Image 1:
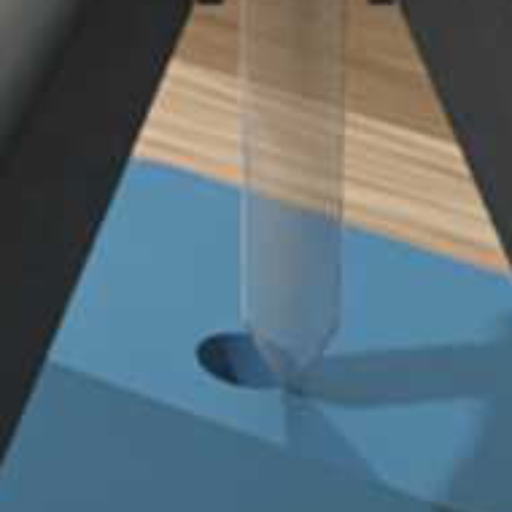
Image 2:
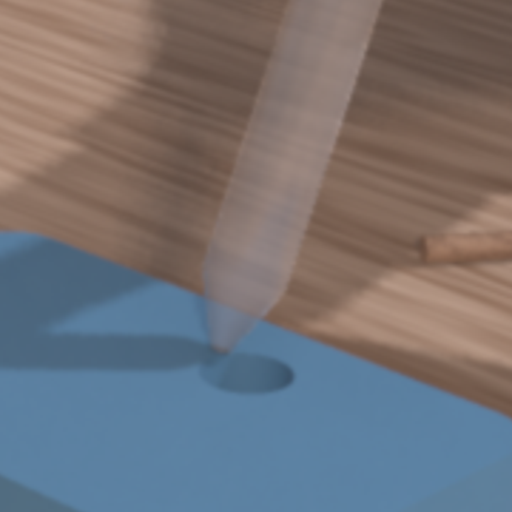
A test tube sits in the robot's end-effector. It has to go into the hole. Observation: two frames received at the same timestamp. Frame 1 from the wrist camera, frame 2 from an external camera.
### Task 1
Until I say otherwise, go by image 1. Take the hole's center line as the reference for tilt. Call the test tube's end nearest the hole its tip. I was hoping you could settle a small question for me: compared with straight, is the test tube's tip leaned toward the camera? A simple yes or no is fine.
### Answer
No
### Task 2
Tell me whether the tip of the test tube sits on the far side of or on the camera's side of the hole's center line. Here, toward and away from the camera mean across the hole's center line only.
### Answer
Camera's side
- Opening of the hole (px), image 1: x=247, y=360
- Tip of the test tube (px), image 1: x=291, y=381
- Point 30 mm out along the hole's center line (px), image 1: x=301, y=93
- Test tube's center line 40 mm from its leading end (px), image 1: x=294, y=54
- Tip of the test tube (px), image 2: x=220, y=349
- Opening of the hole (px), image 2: x=246, y=373
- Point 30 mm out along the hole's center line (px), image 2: x=261, y=128
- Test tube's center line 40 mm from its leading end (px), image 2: x=328, y=22
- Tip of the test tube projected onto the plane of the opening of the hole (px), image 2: x=220, y=353
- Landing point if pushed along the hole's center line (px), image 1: x=290, y=386
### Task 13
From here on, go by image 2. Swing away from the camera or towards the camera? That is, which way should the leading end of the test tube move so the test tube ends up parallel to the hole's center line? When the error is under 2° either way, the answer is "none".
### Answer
Away
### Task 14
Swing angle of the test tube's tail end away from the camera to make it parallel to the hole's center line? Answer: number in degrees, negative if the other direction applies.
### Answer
-10
